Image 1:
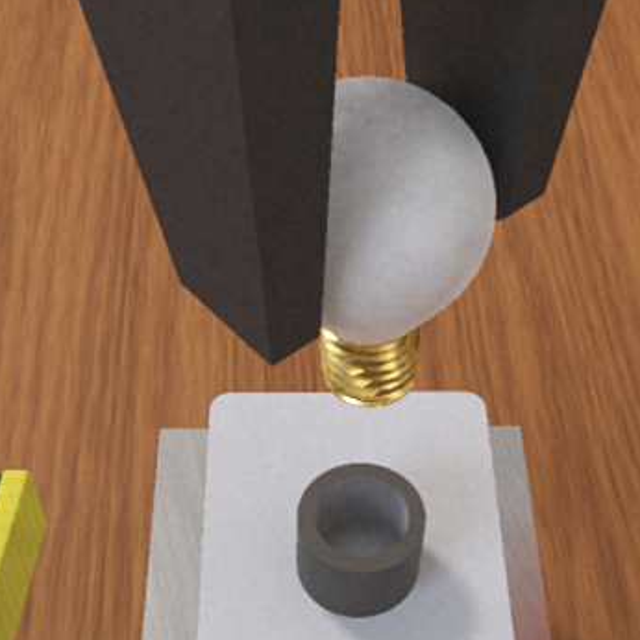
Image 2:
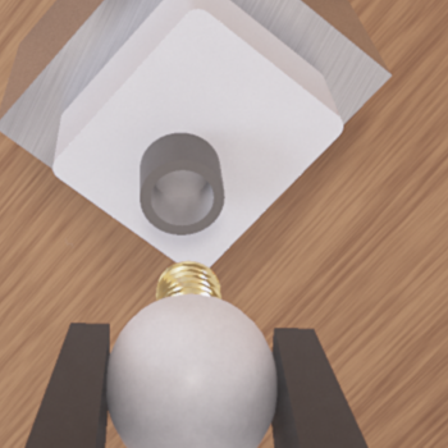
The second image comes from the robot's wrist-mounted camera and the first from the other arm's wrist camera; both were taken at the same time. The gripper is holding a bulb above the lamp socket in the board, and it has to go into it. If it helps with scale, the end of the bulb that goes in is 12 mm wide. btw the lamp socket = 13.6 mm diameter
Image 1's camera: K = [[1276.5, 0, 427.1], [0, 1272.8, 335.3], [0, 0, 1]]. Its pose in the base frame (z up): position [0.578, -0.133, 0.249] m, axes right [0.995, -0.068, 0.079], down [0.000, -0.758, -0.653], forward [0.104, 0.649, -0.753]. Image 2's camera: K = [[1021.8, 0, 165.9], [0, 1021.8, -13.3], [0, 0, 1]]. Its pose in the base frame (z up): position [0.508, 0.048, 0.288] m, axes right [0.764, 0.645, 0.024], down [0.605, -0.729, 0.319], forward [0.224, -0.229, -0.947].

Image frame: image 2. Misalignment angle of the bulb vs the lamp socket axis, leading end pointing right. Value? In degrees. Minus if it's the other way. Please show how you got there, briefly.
Leading end at [188, 287]
30 mm back along its center line: [191, 392]
If it were straight, that would be at [196, 400]
The difference has a component of 4.7 px left
At about 6.33 px/mm, that's 4.7 / 6.33 = 0.7 mm
Its rear end leans asin(0.7 / 30) = 1° that way, so its leading end points right
So: +1

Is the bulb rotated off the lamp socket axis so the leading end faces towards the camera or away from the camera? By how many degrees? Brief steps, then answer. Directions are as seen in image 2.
If it were straight, the bulb would be seen about 35° from end-on
It's seen about 32° from end-on
Its rear end leans 35 - 32 = 3° towards the camera, so its leading end points away from the camera
So: 3° away
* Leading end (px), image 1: [370, 373]
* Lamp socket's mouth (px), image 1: [361, 515]
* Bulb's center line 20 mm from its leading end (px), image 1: [368, 258]
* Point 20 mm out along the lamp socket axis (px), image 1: [367, 432]
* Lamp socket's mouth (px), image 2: [182, 198]
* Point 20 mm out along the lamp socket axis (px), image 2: [186, 250]
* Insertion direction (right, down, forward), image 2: [-0.02, -0.32, 0.95]
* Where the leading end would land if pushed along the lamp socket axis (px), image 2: [181, 197]
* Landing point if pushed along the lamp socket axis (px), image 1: [360, 515]
